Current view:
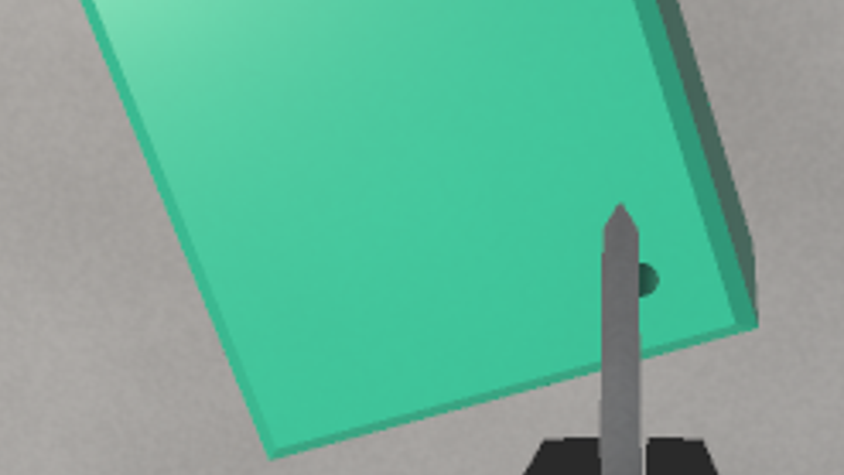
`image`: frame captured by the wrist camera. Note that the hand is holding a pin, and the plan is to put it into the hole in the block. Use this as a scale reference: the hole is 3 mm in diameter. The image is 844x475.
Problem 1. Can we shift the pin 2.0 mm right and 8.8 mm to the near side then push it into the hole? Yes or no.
No. That move goes the wrong way. Tilt the pin's tail end 3 degrees left and 10 degrees to the near side, pivoting on its tip. Shift the pin 2.0 mm right and 8.8 mm to the far side. Then push it straight in.

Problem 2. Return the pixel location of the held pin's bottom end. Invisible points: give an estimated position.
(620, 205)

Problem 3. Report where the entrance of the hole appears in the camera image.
(640, 279)

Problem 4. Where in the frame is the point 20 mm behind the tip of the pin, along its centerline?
(620, 357)

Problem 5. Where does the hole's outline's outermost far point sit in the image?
(639, 296)

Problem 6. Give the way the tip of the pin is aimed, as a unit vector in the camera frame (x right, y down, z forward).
[-0.03, -0.52, 0.85]

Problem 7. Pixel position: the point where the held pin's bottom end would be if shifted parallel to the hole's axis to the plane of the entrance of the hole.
(623, 174)

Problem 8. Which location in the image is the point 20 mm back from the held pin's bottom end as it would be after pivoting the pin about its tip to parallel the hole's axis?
(610, 309)
